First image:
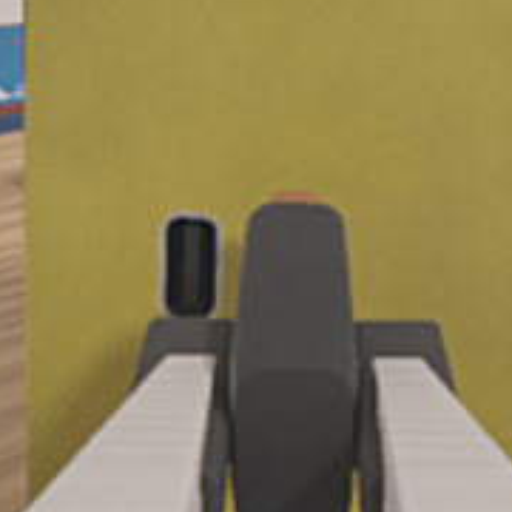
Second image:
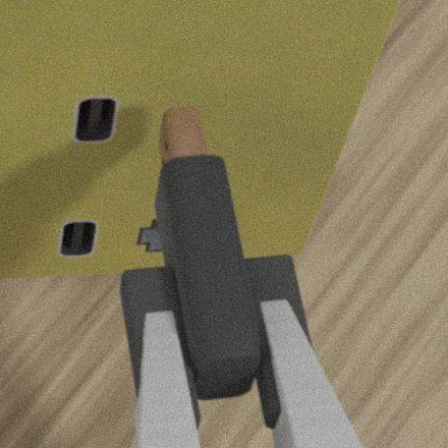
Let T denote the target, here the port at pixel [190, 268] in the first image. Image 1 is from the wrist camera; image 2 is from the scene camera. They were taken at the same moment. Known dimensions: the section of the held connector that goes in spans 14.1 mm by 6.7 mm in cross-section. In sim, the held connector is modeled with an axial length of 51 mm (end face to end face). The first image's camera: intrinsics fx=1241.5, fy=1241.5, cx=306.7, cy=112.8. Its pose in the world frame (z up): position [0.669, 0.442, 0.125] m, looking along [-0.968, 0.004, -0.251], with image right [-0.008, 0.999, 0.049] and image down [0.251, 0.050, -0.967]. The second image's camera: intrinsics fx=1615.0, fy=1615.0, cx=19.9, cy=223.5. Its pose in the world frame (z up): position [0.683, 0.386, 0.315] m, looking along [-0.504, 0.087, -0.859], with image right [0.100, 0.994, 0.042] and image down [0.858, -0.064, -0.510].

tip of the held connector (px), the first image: (295, 242)
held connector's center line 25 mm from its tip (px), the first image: (294, 330)
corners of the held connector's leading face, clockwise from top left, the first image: (269, 189), (322, 189), (321, 294), (268, 293)
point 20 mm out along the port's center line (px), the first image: (169, 330)
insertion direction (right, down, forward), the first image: [0.04, -0.25, 0.97]
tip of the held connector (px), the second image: (178, 127)
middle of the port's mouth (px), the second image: (95, 120)
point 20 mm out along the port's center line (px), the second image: (105, 210)
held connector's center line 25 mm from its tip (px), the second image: (200, 246)
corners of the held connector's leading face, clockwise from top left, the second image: (163, 107), (200, 104), (192, 146), (156, 149)
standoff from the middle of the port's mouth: 0.72 cm
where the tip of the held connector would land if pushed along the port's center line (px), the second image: (173, 95)
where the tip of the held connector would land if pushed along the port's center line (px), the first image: (297, 223)

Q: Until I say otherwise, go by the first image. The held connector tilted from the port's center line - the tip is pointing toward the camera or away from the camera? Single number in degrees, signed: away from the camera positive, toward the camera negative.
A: -1

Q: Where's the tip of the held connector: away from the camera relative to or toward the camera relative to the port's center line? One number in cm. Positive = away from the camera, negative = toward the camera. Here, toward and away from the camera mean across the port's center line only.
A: -0.97

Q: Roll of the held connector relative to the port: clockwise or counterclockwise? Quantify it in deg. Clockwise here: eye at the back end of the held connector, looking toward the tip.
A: 2° counterclockwise

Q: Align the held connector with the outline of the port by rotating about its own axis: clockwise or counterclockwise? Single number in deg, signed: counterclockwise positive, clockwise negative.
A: -2

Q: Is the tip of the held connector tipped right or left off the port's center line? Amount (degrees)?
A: 3° left

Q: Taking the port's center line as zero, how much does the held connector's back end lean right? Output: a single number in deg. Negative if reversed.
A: 3
